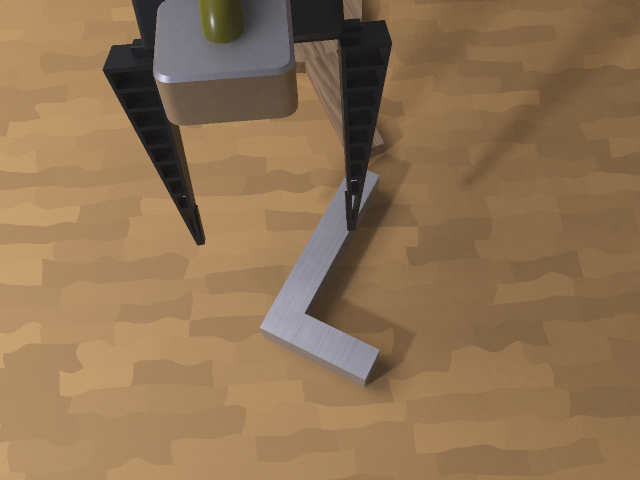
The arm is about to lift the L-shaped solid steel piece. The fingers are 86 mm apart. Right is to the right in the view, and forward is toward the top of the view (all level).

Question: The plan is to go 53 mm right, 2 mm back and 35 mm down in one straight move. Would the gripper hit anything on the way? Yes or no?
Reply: No
